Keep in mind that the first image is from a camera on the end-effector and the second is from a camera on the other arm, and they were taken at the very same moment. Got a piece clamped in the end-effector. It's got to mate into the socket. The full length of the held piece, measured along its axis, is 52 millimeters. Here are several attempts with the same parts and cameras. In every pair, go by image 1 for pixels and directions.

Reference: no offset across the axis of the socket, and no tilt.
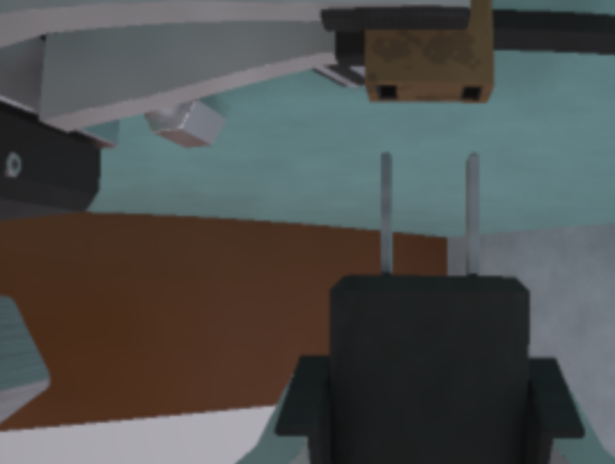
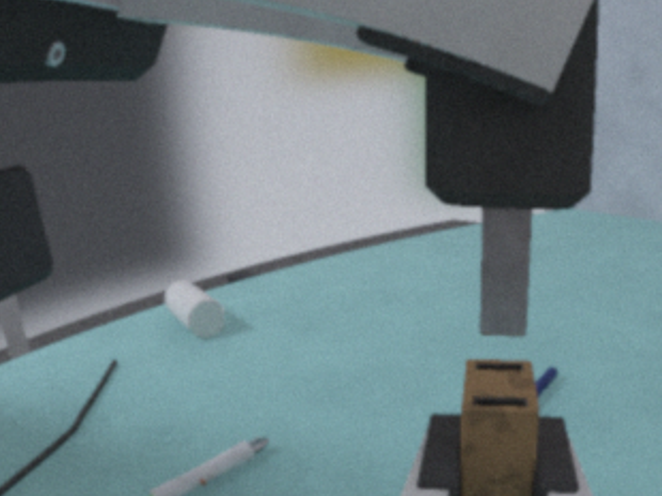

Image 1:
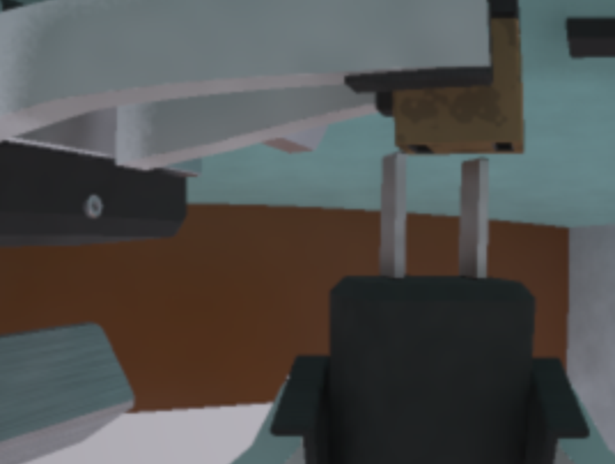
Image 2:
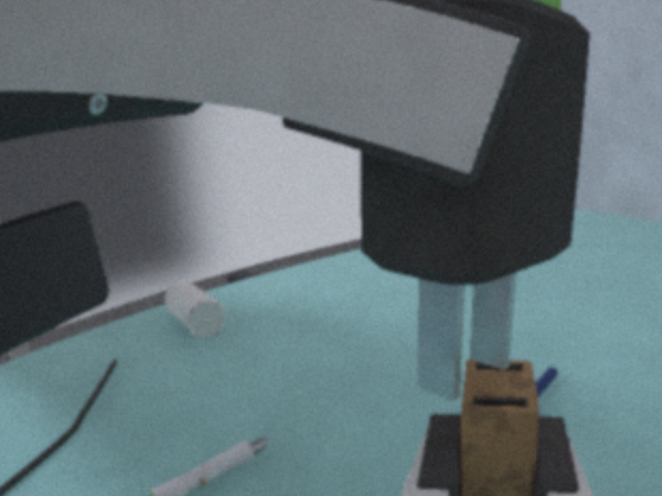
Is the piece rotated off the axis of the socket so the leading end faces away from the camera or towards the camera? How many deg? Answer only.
Towards, 2°

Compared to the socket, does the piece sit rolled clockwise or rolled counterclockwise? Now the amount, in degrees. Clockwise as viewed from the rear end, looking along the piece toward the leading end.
Clockwise, 33°

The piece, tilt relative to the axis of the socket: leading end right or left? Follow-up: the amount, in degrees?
Right, 2°

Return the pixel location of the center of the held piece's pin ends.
(435, 156)

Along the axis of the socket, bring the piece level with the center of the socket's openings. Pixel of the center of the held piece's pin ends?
(435, 142)

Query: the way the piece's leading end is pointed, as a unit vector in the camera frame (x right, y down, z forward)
[0.02, -0.98, -0.21]

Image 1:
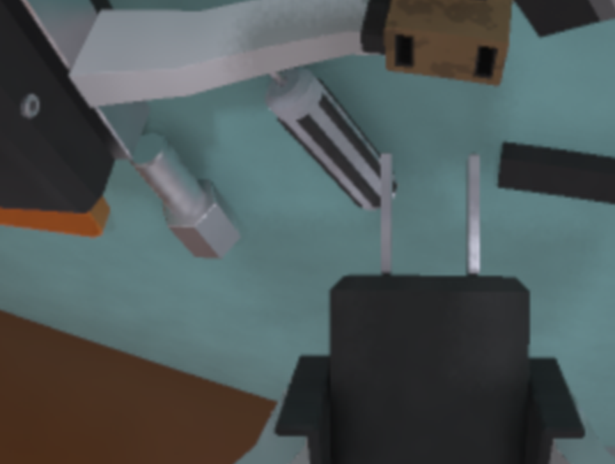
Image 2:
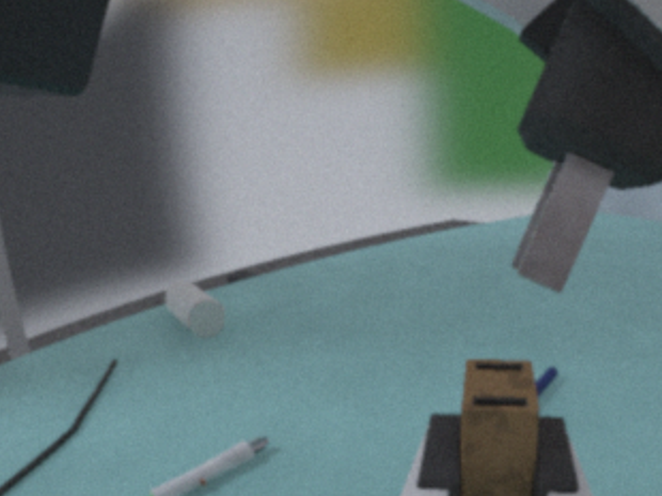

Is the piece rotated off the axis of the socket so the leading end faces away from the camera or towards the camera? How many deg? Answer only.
Towards, 21°

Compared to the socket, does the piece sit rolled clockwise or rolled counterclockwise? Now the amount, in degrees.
0°

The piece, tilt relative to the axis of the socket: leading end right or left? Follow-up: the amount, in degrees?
Left, 9°

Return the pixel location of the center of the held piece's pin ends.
(429, 156)

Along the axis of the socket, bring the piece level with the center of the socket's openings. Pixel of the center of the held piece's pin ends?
(442, 73)

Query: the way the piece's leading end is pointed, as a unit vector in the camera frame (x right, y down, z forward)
[0.00, -0.99, -0.14]

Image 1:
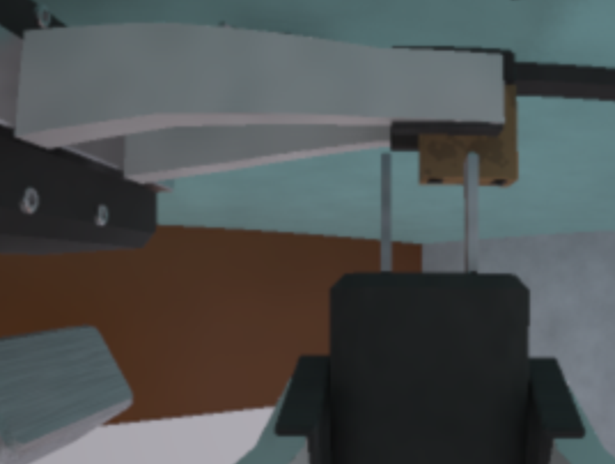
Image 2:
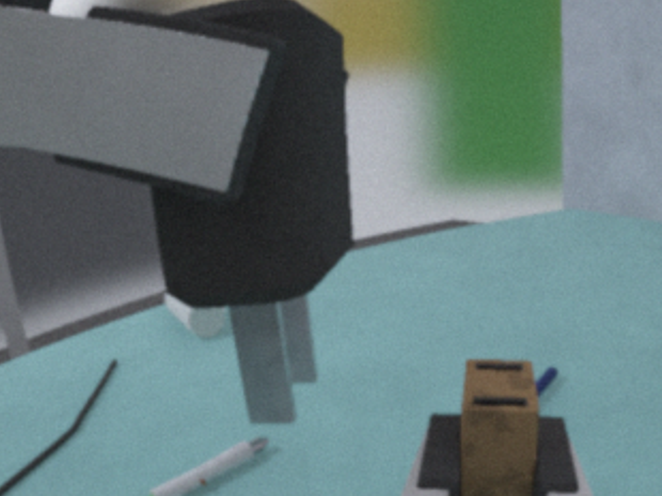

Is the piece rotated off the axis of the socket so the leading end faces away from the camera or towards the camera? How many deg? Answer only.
Away, 2°

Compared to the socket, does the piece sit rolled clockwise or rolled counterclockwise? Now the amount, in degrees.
Counterclockwise, 2°

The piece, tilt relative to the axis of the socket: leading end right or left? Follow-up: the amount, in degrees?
0°

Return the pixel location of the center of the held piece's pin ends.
(428, 156)

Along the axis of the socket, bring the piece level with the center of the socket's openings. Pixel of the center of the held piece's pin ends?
(428, 150)

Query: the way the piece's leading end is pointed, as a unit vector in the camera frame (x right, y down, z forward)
[0.00, -0.99, -0.11]
